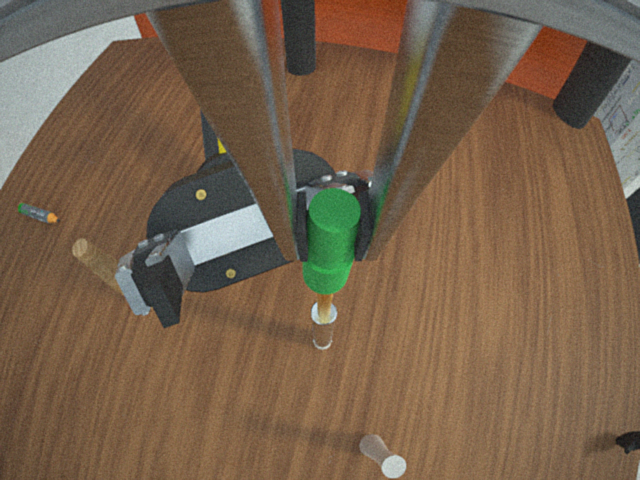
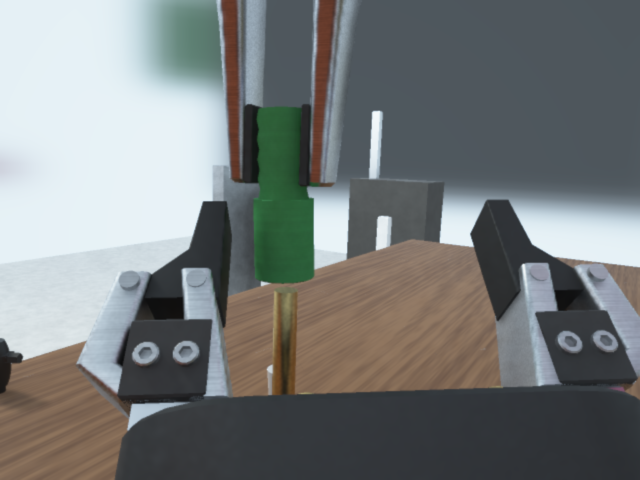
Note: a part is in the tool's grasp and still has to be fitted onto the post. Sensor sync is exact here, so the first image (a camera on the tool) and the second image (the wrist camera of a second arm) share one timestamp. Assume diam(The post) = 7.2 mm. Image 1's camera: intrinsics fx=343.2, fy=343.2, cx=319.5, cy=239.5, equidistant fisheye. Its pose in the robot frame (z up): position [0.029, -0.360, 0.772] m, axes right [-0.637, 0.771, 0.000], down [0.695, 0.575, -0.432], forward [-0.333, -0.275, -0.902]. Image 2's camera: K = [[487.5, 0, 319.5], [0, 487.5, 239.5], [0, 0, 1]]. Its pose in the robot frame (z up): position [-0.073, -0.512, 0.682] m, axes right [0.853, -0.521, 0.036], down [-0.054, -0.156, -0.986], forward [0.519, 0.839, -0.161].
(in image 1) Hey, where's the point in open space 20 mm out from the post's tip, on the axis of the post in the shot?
(326, 261)
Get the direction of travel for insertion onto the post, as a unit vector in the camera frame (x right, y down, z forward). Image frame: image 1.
[0.00, 0.43, 0.90]
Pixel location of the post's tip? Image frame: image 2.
(286, 290)
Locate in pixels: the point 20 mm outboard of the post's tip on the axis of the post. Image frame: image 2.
(287, 223)
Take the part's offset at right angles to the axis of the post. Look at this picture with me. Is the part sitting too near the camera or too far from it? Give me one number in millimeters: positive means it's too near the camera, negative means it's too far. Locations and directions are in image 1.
-1.3 mm
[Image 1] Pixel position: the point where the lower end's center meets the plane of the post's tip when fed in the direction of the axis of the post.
(325, 277)
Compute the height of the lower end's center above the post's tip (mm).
4.3
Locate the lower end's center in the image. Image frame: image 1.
(325, 273)
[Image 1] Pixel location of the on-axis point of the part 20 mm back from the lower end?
(328, 252)
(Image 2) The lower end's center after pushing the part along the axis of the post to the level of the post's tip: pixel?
(284, 291)
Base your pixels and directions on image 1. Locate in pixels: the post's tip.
(325, 280)
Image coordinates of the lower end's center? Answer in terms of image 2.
(284, 276)
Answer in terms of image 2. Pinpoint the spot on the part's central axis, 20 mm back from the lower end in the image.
(283, 209)
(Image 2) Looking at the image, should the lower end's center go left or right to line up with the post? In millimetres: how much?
0.5 mm right
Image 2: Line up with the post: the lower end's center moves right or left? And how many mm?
0.5 mm right
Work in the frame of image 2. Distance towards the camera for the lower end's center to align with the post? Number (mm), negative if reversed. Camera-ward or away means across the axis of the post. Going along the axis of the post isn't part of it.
-1.2
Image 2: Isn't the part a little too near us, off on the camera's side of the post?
Yes
